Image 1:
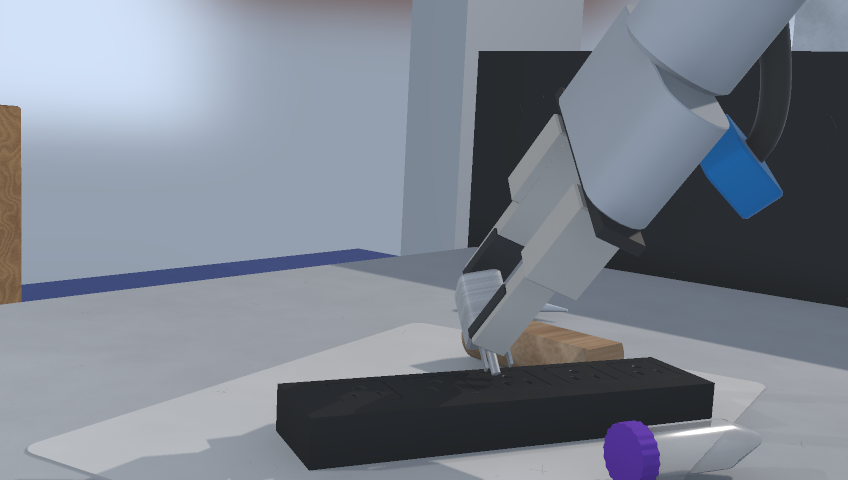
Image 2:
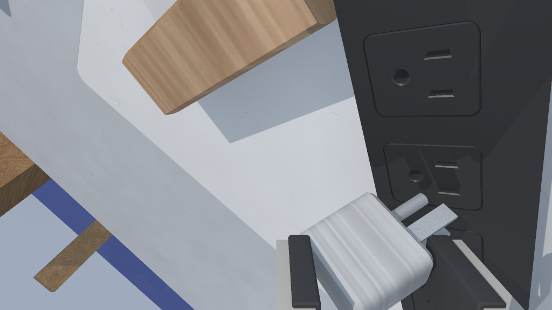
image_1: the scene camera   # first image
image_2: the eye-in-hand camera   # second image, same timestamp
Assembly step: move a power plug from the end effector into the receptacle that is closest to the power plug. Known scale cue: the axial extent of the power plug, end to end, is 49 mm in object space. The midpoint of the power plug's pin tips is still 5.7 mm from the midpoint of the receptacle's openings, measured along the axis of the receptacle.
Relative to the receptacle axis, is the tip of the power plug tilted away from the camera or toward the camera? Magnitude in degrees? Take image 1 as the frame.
Toward, 31°
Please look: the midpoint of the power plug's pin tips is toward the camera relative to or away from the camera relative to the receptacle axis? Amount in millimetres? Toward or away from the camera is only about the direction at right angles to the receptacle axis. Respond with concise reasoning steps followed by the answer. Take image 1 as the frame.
Image 1: tip at [497, 370], receptacle at [513, 379]
Image 2: tip at [436, 209], receptacle at [431, 177]
Let g be the gap along the axis, d the offset away from image 1's camera, and s the offset to the right in image 1
s ≈ -8.0 mm
In image 1 it looks 3.7 mm out along the axis: 0.96 g + 0.27 d = 3.7
In image 2 it looks 4.5 mm across the axis (right is positive): -0.97 d + 0.23 s = 4.5
Solving: g = 5.7 mm, d = -6.5 mm
So: Toward, 6.5 mm
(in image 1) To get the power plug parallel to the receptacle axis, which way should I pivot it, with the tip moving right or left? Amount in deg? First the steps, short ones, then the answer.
Tip at [497, 370]
30 mm back along its center line: [484, 315]
If it were straight, that would be at [501, 312]
The difference has a component of 17.2 px left
At about 1.97 px/mm, that's 17.2 / 1.97 = 8.7 mm
Its tail end leans asin(8.7 / 30) = 17° that way, so its tip points right
So: Left, 17°
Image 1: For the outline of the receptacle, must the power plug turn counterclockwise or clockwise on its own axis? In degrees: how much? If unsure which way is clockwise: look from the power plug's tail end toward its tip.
Counterclockwise, 18°
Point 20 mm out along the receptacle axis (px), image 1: [515, 341]
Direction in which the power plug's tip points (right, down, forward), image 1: [0.20, 0.89, -0.41]
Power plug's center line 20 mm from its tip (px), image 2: [392, 237]
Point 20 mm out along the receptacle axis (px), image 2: [419, 217]
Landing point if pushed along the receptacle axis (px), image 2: [439, 198]
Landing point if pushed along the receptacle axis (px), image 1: [497, 382]
